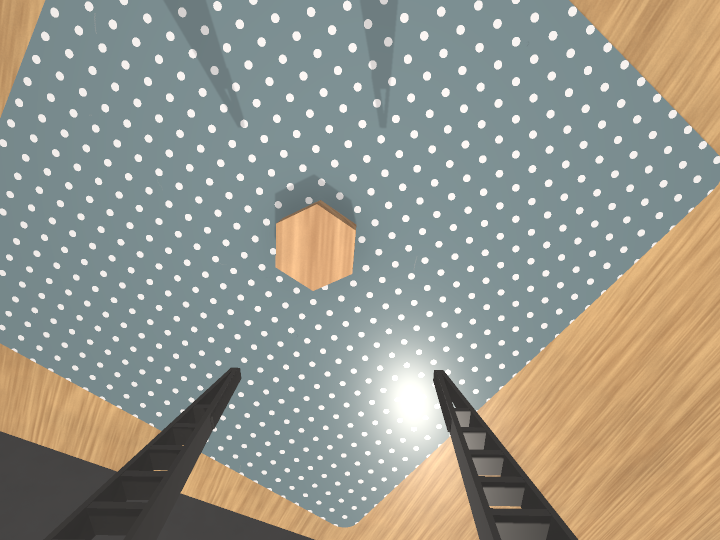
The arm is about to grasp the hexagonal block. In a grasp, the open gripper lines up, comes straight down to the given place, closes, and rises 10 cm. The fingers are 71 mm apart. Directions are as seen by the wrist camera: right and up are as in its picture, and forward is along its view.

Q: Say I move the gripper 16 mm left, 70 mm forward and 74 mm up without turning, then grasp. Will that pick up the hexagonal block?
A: No.
